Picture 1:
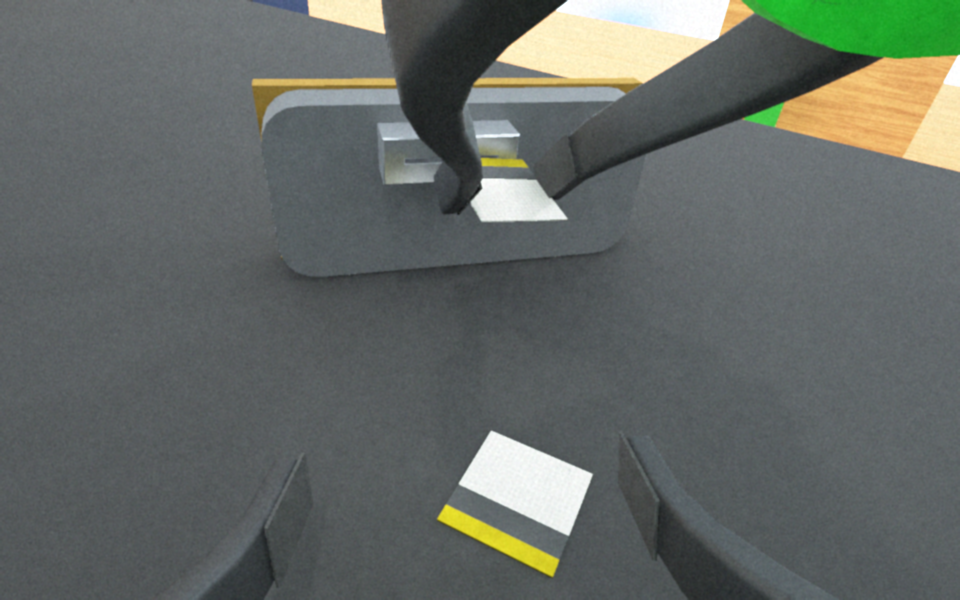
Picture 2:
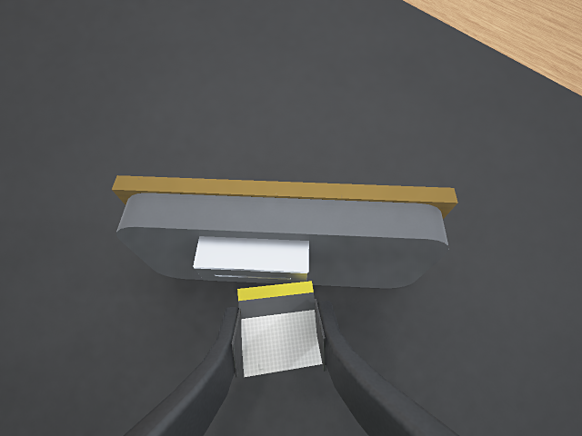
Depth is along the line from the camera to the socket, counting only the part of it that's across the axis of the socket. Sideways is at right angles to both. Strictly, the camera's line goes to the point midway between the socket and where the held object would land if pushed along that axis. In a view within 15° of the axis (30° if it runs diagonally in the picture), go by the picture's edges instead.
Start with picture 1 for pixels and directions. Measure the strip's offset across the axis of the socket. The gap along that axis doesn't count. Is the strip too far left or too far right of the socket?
right

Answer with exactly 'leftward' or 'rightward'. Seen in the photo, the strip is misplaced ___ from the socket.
rightward

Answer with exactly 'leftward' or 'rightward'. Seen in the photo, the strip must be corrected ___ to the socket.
leftward

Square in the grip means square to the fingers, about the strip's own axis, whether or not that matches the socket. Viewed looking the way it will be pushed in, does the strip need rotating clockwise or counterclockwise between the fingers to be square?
counterclockwise

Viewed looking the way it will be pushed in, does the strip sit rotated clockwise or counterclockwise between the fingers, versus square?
clockwise

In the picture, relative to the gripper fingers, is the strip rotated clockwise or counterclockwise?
It's rotated clockwise.

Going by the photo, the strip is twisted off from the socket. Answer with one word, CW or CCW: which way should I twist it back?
CCW

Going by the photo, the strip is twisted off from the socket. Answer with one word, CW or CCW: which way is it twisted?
CW

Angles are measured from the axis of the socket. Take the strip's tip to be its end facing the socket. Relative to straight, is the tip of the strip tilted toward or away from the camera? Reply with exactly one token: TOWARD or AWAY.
TOWARD

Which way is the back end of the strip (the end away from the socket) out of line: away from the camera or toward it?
Away from the camera

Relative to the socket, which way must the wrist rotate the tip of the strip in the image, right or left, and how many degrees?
Right, 2 degrees
